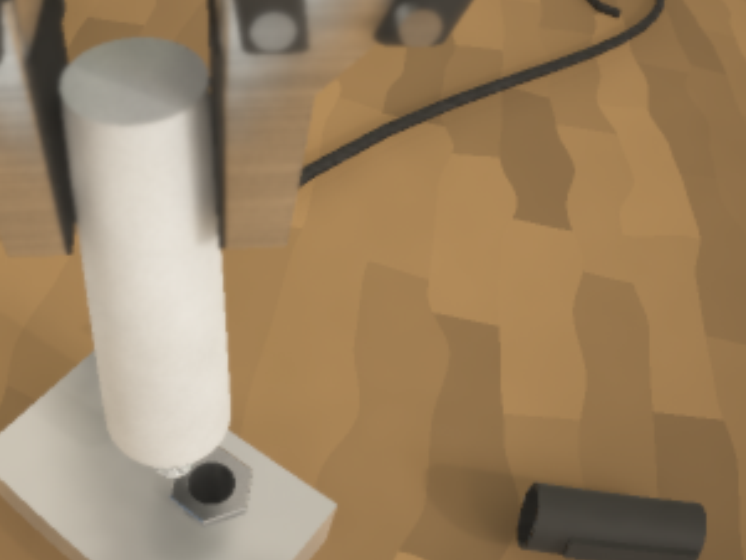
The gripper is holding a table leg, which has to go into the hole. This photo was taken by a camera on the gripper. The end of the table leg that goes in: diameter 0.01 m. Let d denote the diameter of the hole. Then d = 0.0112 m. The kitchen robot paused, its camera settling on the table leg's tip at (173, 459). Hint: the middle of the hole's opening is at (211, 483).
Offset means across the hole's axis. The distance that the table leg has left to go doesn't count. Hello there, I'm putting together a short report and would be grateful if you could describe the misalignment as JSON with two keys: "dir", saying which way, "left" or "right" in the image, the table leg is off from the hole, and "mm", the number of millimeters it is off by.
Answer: {"dir": "left", "mm": 8}
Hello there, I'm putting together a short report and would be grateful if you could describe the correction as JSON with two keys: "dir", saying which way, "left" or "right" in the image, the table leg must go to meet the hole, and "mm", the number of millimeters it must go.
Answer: {"dir": "right", "mm": 8}
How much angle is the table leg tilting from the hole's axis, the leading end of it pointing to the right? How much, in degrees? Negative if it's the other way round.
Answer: -0.5
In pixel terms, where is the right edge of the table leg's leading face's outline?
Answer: (194, 457)
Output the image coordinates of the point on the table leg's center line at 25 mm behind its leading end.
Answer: (167, 405)
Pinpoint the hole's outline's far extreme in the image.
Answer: (209, 462)
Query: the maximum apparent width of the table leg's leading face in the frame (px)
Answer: 43
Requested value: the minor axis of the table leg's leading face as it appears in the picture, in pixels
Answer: 37
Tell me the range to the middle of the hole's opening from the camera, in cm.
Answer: 18.5 cm
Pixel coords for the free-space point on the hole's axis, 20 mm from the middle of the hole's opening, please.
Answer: (210, 445)
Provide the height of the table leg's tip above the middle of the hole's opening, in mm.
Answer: 10
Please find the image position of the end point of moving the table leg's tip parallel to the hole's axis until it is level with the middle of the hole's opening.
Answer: (175, 477)
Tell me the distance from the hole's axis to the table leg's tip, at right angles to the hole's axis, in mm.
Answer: 9
